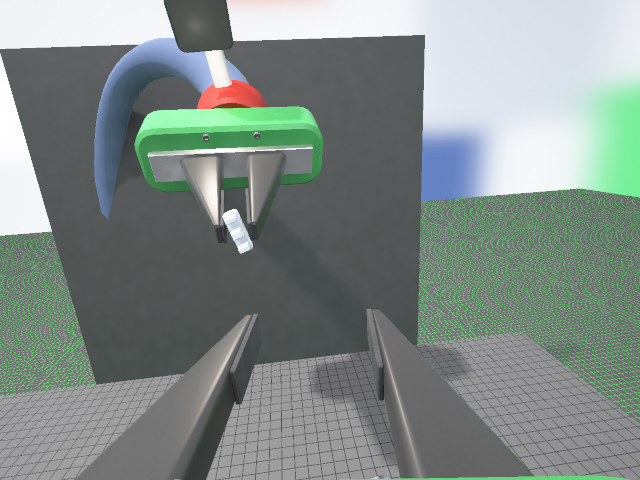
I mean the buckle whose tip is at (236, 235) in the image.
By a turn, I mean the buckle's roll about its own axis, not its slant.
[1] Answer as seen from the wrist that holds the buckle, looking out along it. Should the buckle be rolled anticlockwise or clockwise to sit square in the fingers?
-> Anticlockwise
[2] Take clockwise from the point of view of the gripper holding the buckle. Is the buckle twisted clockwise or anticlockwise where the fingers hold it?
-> Clockwise
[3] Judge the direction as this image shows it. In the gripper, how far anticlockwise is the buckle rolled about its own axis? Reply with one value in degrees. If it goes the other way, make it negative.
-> 19.5
